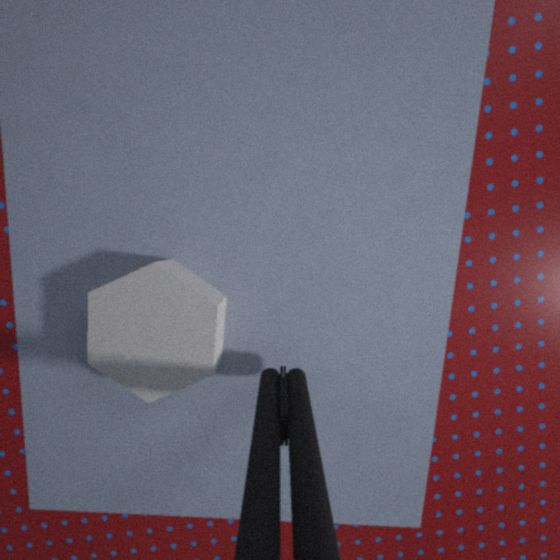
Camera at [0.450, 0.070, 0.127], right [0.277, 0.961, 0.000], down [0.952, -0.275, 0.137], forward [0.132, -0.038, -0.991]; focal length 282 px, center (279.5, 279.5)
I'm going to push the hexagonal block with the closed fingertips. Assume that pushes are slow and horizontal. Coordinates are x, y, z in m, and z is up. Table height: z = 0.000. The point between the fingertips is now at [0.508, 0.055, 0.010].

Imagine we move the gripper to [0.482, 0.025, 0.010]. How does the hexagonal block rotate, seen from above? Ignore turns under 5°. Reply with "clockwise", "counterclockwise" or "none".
none

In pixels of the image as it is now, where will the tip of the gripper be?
[200, 343]

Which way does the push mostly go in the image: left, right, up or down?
left

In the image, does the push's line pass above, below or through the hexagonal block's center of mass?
Through it

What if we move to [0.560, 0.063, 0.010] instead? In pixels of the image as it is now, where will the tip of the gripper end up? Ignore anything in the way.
[331, 476]

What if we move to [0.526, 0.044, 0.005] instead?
[271, 413]

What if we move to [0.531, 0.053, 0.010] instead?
[293, 426]
